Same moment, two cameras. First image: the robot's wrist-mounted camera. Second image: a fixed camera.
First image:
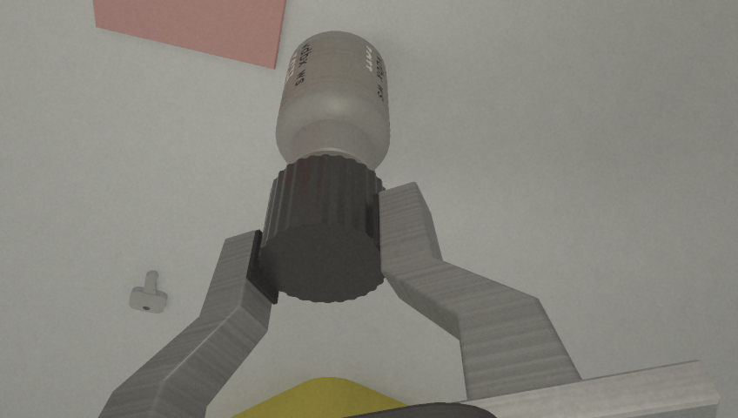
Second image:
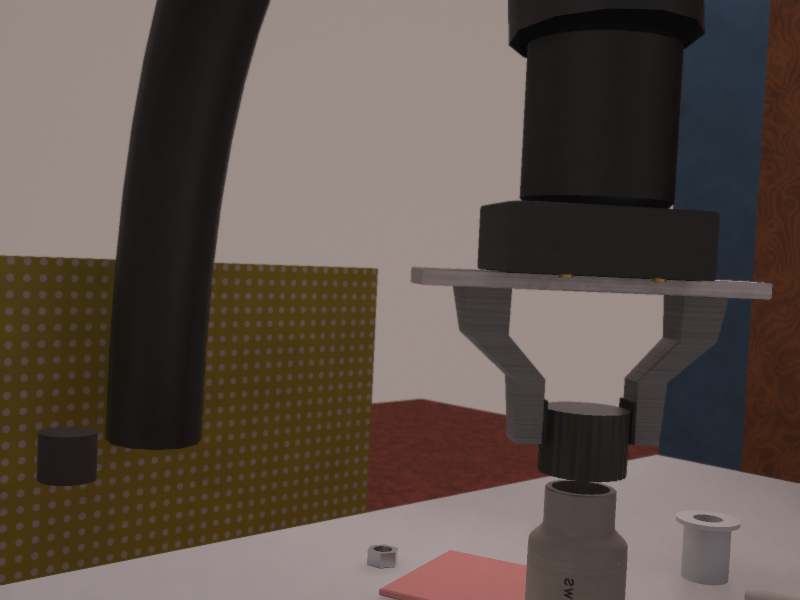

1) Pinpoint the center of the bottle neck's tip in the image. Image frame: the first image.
(330, 184)
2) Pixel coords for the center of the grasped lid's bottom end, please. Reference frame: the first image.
(329, 198)
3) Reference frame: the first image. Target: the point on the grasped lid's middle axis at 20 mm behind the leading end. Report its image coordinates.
(325, 254)
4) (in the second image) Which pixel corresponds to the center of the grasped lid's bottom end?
(581, 472)
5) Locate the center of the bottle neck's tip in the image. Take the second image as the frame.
(580, 487)
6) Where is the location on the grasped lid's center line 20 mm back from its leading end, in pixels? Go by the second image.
(584, 418)
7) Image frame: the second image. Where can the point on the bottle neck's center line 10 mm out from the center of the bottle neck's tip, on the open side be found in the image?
(582, 460)
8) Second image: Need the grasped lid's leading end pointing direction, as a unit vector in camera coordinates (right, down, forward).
[-0.05, 1.00, 0.04]
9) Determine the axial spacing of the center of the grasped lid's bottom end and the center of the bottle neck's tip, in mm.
5.8 mm
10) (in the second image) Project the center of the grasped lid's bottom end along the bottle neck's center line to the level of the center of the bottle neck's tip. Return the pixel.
(580, 487)
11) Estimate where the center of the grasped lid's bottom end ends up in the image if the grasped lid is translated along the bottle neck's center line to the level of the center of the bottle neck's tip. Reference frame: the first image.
(330, 184)
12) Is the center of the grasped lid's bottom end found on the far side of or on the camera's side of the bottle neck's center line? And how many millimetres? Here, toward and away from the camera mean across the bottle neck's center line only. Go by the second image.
Camera's side, 0.2 mm
